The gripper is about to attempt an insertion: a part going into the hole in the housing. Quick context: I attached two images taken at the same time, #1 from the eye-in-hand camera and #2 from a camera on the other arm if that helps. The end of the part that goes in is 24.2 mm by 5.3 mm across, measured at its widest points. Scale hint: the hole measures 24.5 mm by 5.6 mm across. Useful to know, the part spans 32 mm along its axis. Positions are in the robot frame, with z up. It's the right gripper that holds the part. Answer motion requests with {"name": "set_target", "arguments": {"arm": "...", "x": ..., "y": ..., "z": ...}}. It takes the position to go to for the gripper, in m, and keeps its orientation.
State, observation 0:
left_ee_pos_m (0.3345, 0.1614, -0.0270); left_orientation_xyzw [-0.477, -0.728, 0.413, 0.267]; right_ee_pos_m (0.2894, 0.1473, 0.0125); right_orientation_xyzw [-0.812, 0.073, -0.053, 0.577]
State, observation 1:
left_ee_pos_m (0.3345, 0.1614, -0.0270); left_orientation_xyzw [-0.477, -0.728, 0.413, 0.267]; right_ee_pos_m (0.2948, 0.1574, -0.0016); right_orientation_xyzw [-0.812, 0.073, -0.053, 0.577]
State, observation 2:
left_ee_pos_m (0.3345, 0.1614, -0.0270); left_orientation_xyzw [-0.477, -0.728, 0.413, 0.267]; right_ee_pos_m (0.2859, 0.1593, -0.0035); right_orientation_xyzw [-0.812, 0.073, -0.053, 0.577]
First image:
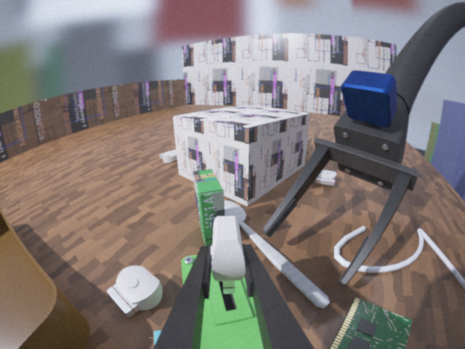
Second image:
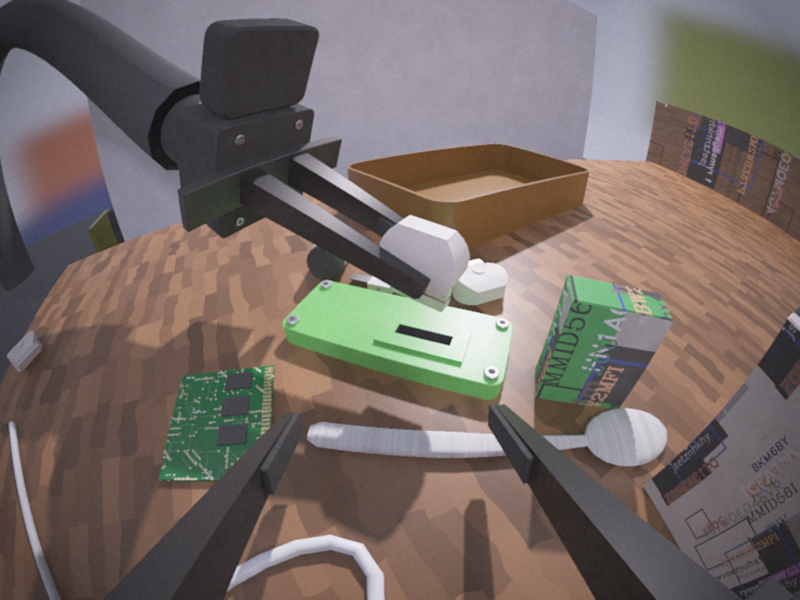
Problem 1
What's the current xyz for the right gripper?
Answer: (0.2859, 0.1593, -0.0035)

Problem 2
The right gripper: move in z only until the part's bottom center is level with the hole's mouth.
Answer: {"name": "set_target", "arguments": {"arm": "right", "x": 0.2859, "y": 0.1593, "z": -0.0233}}
